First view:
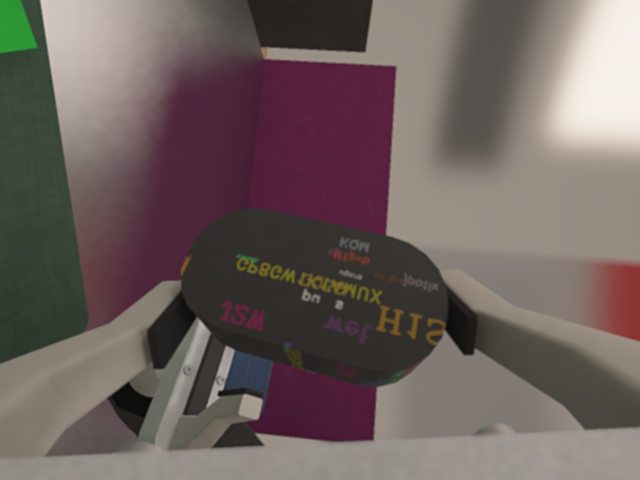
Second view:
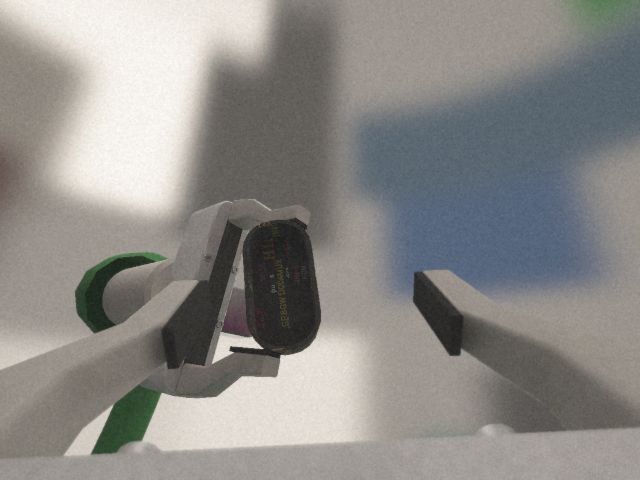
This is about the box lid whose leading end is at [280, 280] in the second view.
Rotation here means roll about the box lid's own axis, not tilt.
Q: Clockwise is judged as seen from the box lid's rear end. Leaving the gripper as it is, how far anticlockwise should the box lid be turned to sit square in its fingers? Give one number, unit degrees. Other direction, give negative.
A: 18

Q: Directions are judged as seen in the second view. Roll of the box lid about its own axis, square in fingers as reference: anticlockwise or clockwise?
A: anticlockwise

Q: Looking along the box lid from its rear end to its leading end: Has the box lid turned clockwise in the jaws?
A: yes

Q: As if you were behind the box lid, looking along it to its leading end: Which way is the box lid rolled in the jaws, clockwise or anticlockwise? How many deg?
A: 18 degrees clockwise
